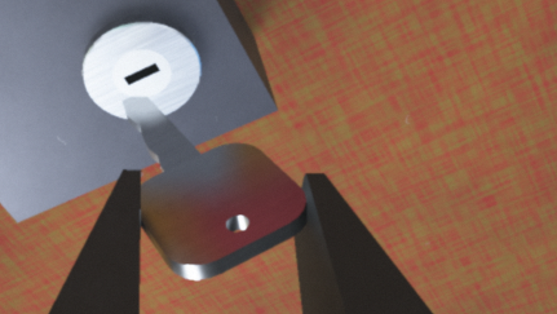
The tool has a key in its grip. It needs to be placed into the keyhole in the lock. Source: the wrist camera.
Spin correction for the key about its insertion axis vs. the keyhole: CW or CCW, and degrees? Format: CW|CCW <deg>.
CCW 15
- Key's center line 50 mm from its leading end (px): (231, 221)
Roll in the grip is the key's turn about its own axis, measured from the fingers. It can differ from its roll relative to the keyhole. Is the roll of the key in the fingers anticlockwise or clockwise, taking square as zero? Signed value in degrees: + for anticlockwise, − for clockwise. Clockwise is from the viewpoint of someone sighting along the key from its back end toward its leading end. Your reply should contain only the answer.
16
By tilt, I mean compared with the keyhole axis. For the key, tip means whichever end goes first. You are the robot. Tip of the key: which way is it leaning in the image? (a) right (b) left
b
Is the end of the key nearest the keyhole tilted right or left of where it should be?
left
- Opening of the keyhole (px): (141, 74)
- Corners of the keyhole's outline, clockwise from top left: (123, 77), (155, 62), (160, 70), (128, 85)
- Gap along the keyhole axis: 11 mm
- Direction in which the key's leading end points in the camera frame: [-0.35, -0.34, 0.87]
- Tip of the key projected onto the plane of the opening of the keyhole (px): (125, 74)
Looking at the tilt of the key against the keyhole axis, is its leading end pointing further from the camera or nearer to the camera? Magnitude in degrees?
Further, 9 deg
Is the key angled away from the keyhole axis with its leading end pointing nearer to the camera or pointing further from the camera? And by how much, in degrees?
Further, 9 deg
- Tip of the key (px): (127, 102)
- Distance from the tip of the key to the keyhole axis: 4 mm
